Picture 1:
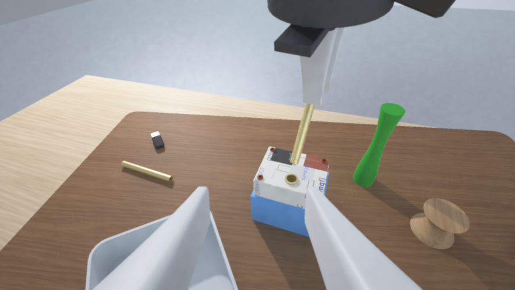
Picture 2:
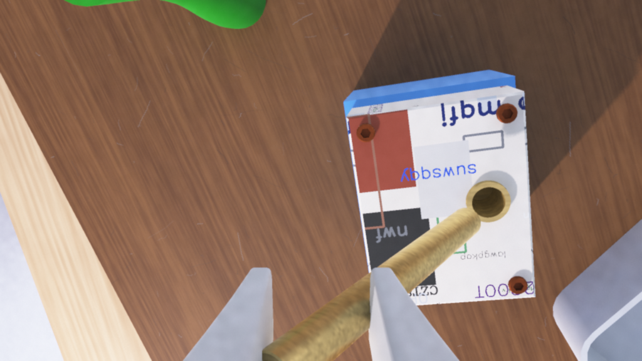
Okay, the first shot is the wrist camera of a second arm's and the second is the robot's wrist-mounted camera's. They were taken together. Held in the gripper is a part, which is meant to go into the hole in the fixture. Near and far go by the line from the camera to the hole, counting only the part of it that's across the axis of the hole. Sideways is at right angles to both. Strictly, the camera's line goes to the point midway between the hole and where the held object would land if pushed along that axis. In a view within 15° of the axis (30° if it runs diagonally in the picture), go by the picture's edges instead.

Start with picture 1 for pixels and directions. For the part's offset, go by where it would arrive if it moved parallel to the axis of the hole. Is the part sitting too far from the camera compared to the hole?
Yes
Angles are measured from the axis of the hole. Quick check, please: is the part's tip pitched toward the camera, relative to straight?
Yes
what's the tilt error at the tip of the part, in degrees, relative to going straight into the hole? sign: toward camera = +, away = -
+27°
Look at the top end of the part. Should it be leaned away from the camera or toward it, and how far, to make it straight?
Toward the camera, 27 degrees
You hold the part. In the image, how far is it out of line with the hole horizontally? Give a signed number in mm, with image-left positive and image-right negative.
-0.8 mm
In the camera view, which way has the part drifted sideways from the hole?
To the right
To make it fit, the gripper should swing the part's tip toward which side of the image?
Right
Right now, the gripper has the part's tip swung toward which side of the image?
Left
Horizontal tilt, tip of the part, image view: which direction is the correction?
Right
